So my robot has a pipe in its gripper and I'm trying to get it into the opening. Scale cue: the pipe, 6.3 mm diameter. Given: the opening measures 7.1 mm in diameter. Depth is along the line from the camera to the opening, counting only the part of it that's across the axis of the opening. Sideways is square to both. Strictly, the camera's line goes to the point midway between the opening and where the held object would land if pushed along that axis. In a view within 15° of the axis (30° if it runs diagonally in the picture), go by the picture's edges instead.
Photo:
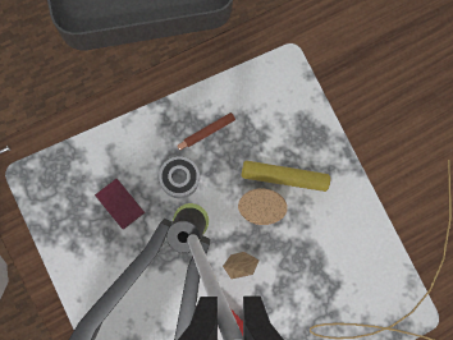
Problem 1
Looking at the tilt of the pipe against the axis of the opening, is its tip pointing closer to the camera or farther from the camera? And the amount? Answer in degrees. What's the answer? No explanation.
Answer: 11 degrees farther
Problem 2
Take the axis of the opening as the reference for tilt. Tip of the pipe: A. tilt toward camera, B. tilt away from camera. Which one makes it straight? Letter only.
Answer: A
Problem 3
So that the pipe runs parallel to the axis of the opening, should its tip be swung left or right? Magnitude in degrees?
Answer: 11 degrees right
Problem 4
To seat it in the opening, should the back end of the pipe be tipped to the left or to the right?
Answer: left
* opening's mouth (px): (183, 237)
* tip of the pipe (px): (192, 239)
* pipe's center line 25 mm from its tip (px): (197, 251)
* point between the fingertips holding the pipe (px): (230, 320)
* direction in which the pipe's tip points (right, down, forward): [-0.20, -0.16, 0.97]
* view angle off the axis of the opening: 22 degrees
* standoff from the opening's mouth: 1 mm
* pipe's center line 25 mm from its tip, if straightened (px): (186, 256)
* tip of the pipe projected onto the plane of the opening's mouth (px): (193, 238)
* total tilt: 15 degrees
